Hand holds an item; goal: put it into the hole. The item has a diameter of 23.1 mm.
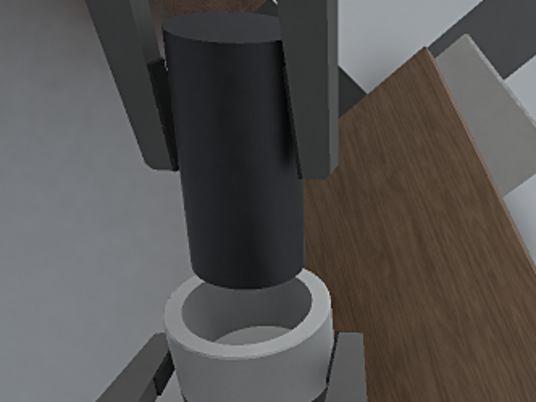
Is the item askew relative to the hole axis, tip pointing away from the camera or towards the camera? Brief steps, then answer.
If it were straight, the item would be seen about 57° from end-on
It's seen about 61° from end-on
Its back end leans 61 - 57 = 4° away from the camera, so its tip points towards the camera
=> Towards

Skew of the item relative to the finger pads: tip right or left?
Left

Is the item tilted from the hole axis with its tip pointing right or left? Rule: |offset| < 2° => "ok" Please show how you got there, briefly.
Tip at (249, 260)
30 mm back along its center line: (238, 118)
If it were straight, that would be at (227, 122)
The difference has a component of 12.5 px right
At about 5.59 px/mm, that's 12.5 / 5.59 = 2.2 mm
Its back end leans asin(2.2 / 30) = 4° that way, so its tip points left
=> Left

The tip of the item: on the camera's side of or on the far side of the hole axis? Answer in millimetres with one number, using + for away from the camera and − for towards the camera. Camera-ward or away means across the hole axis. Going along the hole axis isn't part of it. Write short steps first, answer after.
Tip at (249, 260), hole at (247, 304)
Gap along the axis ≈ 8.9 mm
Pushed straight in, it lands at (254, 295)
Its miss has a component of 7.2 px away from the camera
Scale that way ≈ 2.73 px/mm
Offset = 7.2 / 2.73 = 2.6 mm
=> 2.6

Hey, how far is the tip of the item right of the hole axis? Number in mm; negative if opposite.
1.7
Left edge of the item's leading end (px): (191, 264)
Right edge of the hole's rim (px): (311, 294)
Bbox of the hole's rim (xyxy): [181, 268, 311, 345]
